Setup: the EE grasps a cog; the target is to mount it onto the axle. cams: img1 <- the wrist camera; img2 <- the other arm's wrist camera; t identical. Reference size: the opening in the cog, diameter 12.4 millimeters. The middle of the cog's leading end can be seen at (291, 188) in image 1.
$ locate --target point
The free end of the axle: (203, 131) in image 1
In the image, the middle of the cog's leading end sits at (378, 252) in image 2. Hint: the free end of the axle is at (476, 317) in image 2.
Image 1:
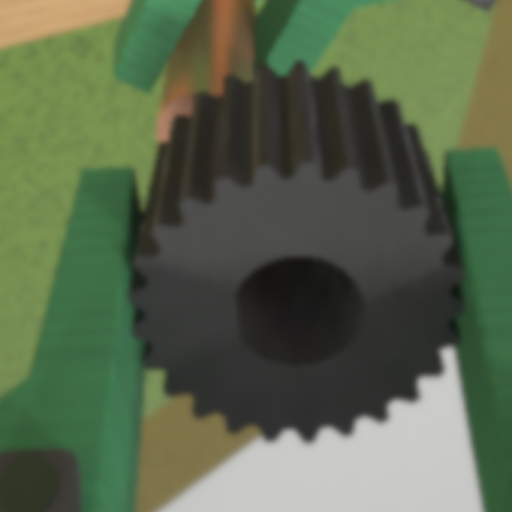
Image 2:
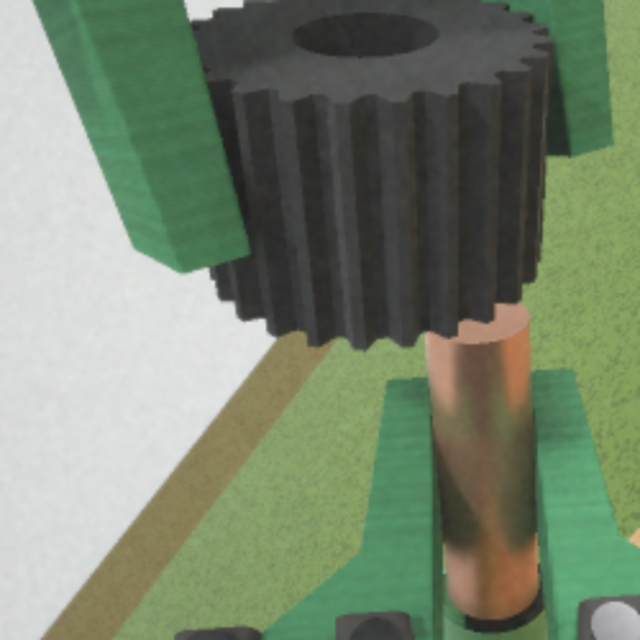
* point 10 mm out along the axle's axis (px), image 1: (197, 185)
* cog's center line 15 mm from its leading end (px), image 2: (370, 107)
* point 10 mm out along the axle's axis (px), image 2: (471, 232)
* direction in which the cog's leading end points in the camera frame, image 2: [-0.02, 0.85, 0.53]
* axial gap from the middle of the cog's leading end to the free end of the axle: 11 mm
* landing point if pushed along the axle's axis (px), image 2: (388, 347)
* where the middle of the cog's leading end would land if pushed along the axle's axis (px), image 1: (291, 131)
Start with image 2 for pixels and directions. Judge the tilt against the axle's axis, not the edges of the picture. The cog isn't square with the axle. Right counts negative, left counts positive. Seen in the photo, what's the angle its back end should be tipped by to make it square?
3°
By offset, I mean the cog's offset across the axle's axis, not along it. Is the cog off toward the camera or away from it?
toward
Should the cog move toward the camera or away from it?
away
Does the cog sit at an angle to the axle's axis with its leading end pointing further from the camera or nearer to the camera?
further
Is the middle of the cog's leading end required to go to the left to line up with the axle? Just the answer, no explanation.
no
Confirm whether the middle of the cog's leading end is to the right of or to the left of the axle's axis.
left
